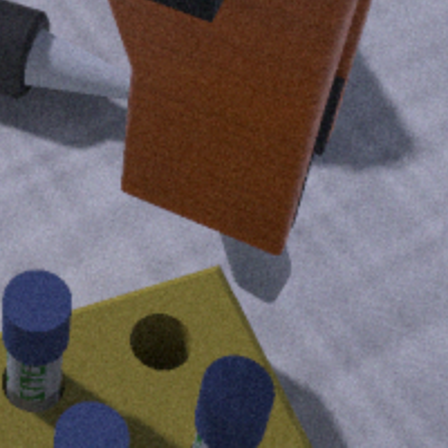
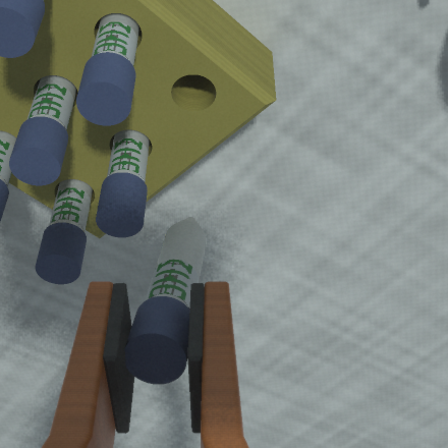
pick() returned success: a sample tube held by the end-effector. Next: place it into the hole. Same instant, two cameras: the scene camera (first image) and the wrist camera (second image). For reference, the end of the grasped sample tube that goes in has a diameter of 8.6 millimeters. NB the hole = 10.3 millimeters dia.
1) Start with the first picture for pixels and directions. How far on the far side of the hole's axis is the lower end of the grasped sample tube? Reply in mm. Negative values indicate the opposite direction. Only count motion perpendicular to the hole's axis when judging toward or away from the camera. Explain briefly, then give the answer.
The first picture: tip at [269, 297], hole at [161, 341]
The second picture: tip at [190, 221], hole at [193, 93]
Let g be the gap along the axis, d the offset away from the first picture's camera, and s the offset to the right in the first picture
s ≈ 14.8 mm
In the first picture it looks 9.5 mm out along the axis: 0.49 g + 0.87 d - 0.05 s = 9.5
In the second picture it looks 27.4 mm out along the axis: 0.59 g - 0.2 d + 0.79 s = 27.4
Solving: g = 25.7 mm, d = -2.7 mm
So: -2.7
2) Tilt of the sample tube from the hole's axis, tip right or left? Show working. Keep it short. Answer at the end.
Tip at [269, 297]
10 mm back along its center line: [259, 259]
If it were straight, that would be at [279, 260]
The difference has a component of 20.1 px left
At about 7.17 px/mm, that's 20.1 / 7.17 = 2.8 mm
Its rear end leans asin(2.8 / 10) = 16° that way, so its tip points right
So: Right
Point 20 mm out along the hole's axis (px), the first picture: [171, 276]
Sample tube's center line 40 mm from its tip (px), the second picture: [160, 339]
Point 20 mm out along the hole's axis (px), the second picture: [190, 149]
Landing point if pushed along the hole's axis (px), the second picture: [194, 144]
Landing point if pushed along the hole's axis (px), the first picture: [247, 381]
